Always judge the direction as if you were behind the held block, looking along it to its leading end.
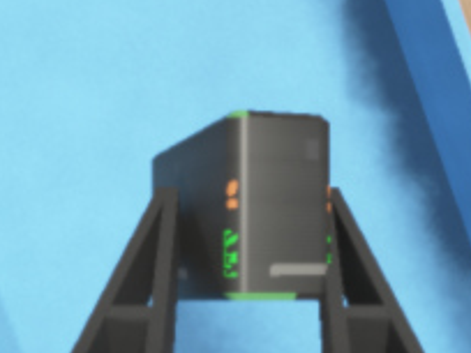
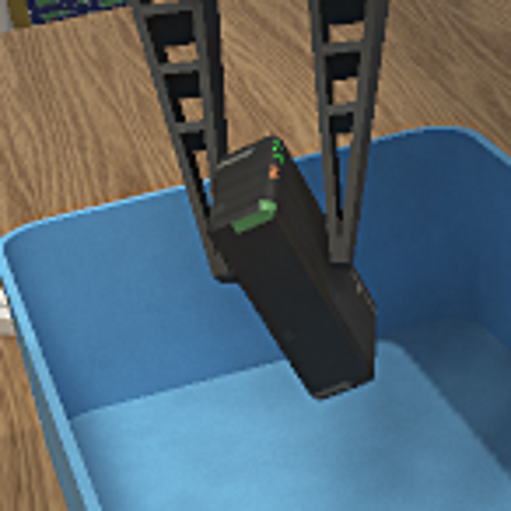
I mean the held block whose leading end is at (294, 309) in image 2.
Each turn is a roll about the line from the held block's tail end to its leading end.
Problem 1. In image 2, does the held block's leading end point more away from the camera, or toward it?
toward
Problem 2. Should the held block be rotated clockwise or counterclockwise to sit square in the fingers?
counterclockwise
